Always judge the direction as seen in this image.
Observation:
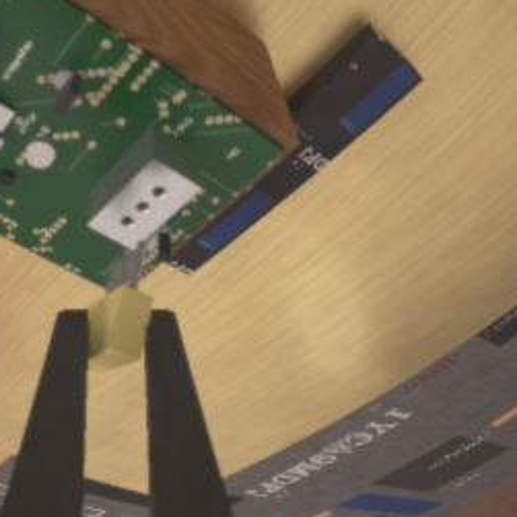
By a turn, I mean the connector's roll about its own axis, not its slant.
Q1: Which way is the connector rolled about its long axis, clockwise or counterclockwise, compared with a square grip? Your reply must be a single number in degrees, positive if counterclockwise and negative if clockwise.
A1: -26
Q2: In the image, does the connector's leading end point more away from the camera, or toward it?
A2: away
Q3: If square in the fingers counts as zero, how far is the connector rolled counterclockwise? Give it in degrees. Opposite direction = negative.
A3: -26
